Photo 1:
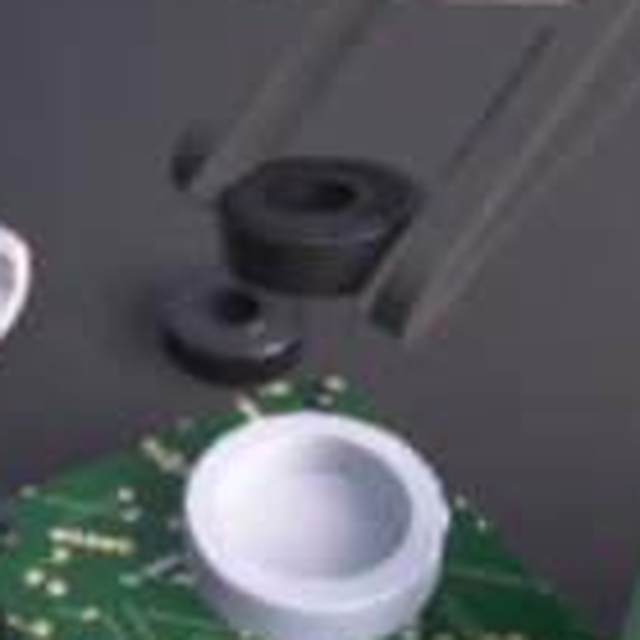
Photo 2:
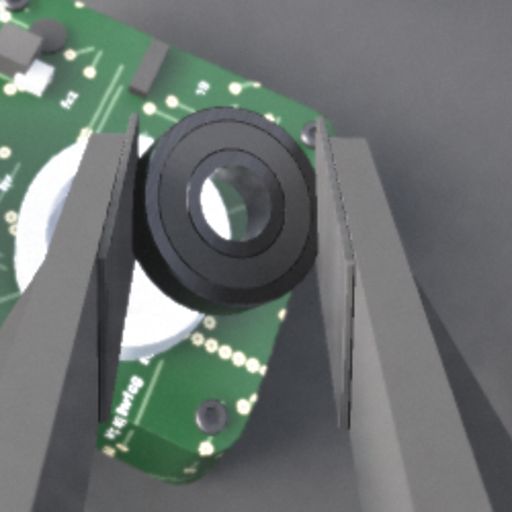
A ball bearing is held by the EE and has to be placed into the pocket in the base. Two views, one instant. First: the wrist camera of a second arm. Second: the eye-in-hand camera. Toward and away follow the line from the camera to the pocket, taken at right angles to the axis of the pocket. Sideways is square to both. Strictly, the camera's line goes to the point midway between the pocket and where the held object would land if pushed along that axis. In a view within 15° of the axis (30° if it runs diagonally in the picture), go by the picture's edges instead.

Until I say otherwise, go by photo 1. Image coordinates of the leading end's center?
[320, 251]

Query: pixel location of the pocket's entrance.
[315, 504]

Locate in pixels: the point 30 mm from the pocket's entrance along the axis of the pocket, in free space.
[331, 335]

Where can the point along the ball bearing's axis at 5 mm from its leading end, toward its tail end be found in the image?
[320, 214]

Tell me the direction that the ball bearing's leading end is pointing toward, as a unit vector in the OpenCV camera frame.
[0.05, 0.88, 0.48]

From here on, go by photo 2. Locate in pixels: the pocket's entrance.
[126, 233]

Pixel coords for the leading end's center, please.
[214, 215]

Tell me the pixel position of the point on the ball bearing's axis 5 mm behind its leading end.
[228, 206]

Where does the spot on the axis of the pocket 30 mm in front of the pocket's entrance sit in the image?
[154, 153]

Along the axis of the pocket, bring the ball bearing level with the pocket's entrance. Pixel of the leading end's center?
[173, 295]

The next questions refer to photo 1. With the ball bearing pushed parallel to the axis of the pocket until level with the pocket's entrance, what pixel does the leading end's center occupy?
[304, 437]

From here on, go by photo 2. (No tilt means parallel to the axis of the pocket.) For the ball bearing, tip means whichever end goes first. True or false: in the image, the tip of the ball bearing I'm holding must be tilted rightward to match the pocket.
True

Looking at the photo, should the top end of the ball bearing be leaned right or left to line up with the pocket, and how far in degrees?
Left, 13°

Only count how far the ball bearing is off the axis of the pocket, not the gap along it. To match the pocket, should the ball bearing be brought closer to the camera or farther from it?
Farther

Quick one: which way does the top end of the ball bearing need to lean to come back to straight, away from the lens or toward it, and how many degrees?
Away from the lens, 4°

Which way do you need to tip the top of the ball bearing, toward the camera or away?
away

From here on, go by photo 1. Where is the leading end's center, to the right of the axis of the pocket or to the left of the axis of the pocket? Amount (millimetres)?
2 mm left

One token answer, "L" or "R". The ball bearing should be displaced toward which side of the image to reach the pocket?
R

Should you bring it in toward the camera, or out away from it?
In toward the camera
